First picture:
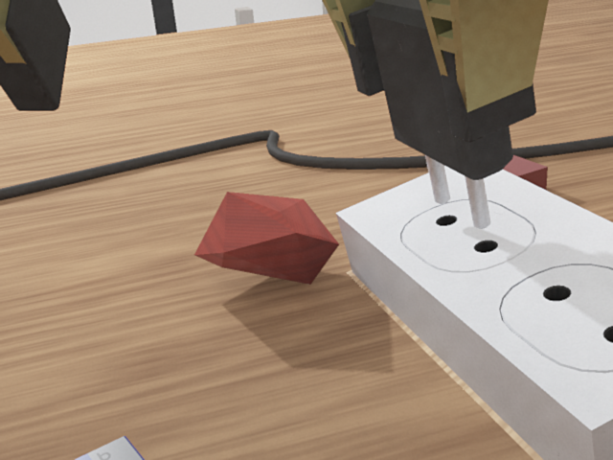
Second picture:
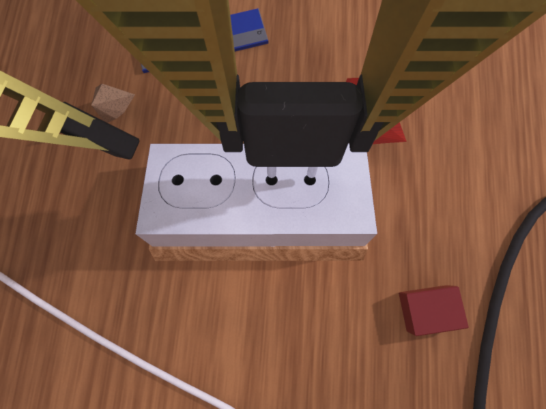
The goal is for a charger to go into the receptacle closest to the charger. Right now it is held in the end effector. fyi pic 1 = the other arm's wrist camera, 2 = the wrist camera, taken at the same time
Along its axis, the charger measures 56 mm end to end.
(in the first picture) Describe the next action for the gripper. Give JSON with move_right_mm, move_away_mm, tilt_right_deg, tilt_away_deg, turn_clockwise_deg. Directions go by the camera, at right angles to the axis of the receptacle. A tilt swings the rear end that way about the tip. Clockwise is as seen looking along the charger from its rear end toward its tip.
{"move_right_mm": 0.0, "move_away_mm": 0.0, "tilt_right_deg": 0, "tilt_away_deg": 0, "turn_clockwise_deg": 0}
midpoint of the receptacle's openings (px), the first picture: (465, 232)
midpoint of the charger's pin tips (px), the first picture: (461, 212)
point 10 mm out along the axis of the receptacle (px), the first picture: (459, 200)
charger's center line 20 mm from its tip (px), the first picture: (449, 143)
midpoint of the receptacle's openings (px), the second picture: (290, 179)
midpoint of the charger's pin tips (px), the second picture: (291, 174)
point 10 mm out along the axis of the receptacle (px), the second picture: (291, 170)
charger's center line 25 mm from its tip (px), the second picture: (294, 145)
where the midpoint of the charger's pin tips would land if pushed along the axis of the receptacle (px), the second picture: (290, 180)
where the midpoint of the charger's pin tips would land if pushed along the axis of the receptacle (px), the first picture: (465, 232)
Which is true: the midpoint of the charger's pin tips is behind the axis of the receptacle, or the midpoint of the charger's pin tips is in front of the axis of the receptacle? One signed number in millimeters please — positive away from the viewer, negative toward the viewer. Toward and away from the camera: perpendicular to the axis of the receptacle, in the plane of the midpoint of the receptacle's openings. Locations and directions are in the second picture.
-0.1
